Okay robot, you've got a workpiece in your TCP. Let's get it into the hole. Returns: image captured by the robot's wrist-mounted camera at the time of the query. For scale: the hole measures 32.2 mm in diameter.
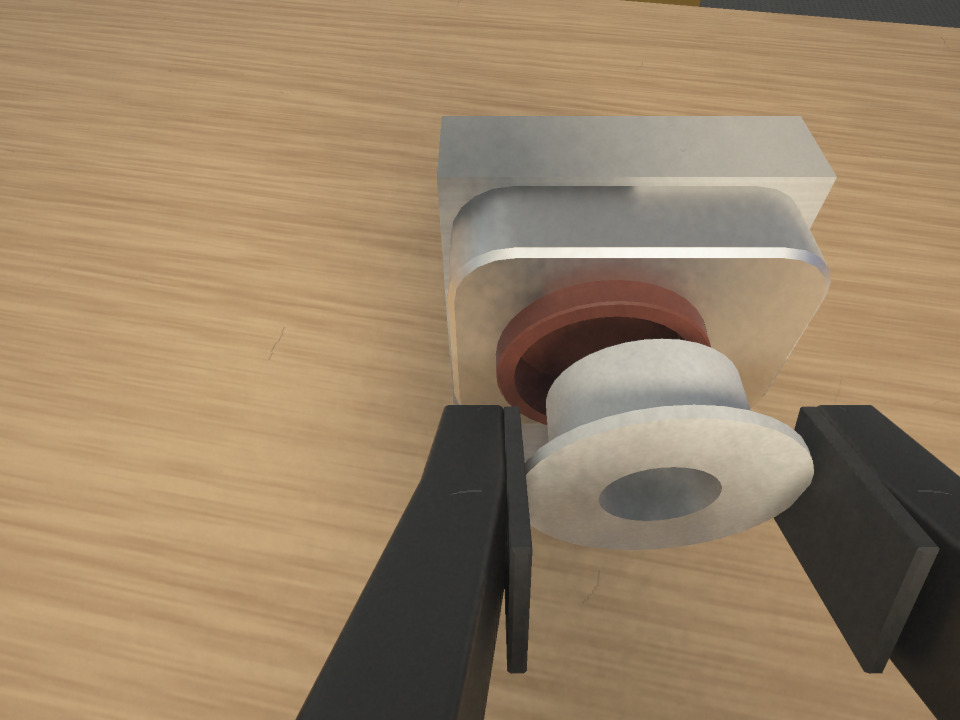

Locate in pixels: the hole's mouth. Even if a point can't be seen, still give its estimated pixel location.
(602, 376)

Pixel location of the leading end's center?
(640, 399)

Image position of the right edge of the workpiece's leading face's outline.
(740, 385)

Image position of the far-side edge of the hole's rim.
(611, 422)

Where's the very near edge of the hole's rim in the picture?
(591, 319)

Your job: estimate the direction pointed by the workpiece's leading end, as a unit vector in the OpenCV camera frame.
[0.00, -0.78, 0.63]

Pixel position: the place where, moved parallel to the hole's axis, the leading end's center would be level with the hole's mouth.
(633, 360)

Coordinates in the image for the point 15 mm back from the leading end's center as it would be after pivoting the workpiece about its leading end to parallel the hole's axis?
(656, 481)

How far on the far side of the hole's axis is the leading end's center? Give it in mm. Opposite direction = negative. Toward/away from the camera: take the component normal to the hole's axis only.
-3

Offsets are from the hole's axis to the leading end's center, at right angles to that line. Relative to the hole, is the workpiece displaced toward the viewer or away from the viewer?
Toward the viewer

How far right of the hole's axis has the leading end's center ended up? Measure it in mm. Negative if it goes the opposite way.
6

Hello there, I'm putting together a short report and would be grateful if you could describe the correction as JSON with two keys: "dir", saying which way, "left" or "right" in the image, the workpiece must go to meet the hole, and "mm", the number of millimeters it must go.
{"dir": "left", "mm": 6}

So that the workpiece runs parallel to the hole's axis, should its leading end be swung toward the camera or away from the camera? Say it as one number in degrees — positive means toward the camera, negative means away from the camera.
0
